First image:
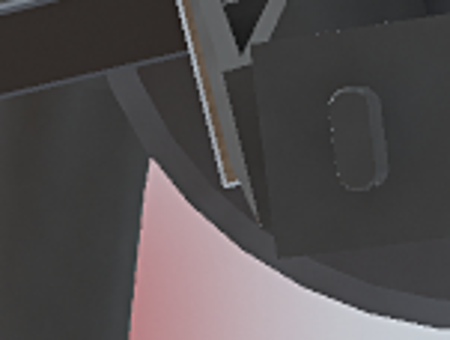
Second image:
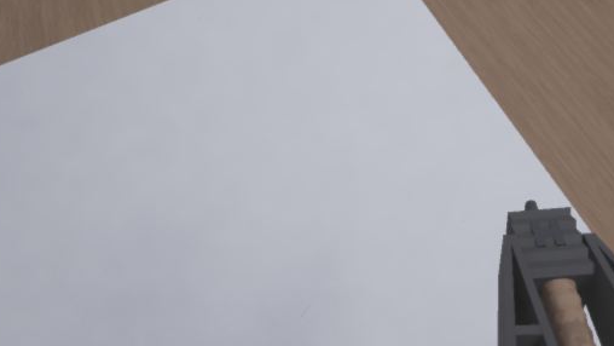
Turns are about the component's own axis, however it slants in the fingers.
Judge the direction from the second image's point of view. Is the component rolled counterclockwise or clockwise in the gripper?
counterclockwise
